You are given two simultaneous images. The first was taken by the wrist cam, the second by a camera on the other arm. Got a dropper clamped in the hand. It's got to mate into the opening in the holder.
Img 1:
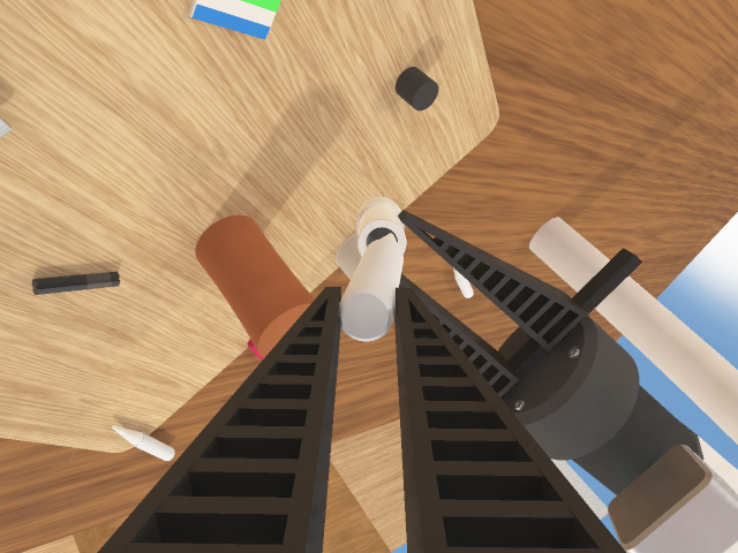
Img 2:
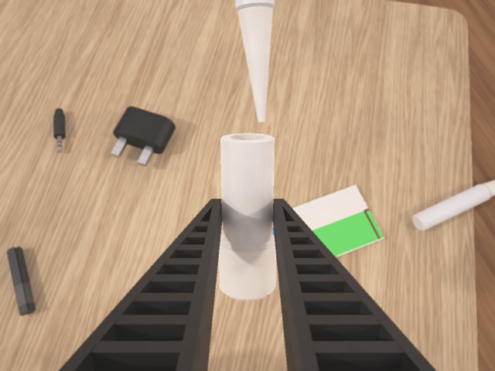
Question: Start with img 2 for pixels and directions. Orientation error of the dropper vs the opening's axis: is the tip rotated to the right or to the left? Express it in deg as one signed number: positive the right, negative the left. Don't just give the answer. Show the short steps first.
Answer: Tip at (261, 121)
30 mm back along its center line: (256, 30)
If it were straight, that would be at (262, 29)
The difference has a component of 6.0 px to the left
At about 3.04 px/mm, that's 6.0 / 3.04 = 2.0 mm
Its rear end leans asin(2.0 / 30) = 4° that way, so its tip points to the right
So: +4
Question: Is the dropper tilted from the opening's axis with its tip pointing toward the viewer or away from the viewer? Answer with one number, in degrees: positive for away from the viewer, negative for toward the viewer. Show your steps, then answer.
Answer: If it were straight, the dropper would be seen about 83° from end-on
It's seen about 87° from end-on
Its rear end leans 87 - 83 = 4° away from the viewer, so its tip points toward the viewer
So: -4
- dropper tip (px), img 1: (390, 236)
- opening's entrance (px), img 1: (381, 243)
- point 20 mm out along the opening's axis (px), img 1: (382, 254)
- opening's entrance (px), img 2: (247, 137)
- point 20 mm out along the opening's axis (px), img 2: (247, 78)
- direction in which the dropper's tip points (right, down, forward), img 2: [0.06, 0.98, 0.20]
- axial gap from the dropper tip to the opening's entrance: 5.3 mm
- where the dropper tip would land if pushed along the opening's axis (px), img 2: (261, 137)
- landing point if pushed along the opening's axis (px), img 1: (390, 233)
